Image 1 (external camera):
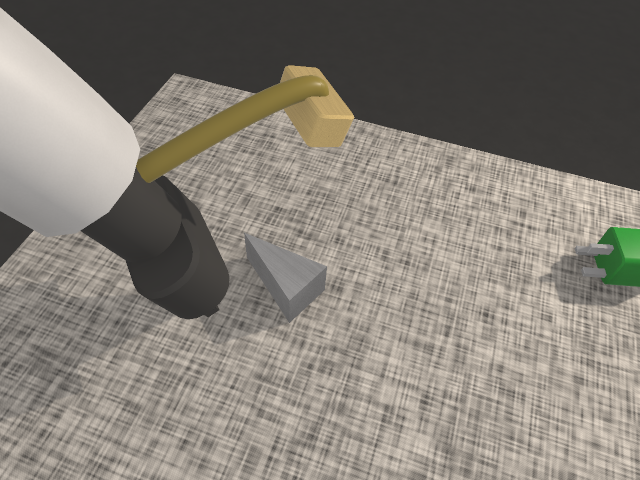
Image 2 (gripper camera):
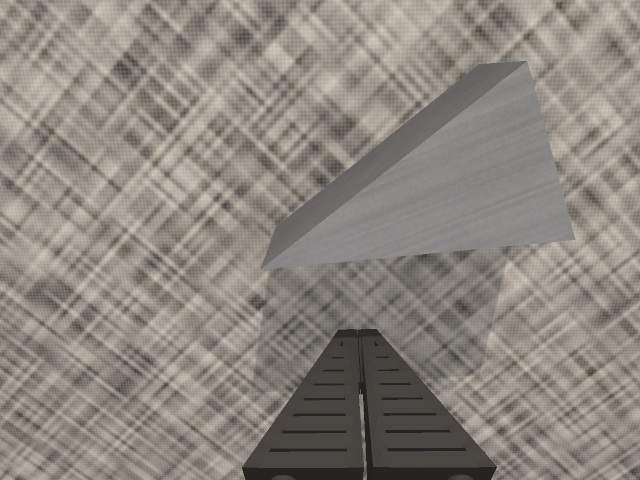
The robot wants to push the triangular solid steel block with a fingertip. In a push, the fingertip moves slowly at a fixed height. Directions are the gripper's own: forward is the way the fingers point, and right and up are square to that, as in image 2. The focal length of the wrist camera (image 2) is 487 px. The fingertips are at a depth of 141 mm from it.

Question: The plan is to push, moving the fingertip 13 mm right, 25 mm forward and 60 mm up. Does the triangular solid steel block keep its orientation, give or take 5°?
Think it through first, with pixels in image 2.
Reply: The push goes from [357, 335] to [412, 100].
In image 2, it goes mostly up.
The center of mass is at [434, 180]. Projected to the push's height, it's at [429, 175].
The push's line passes left of the center of mass.
Pushing up, left of the center of mass, turns it clockwise.
Answer: No
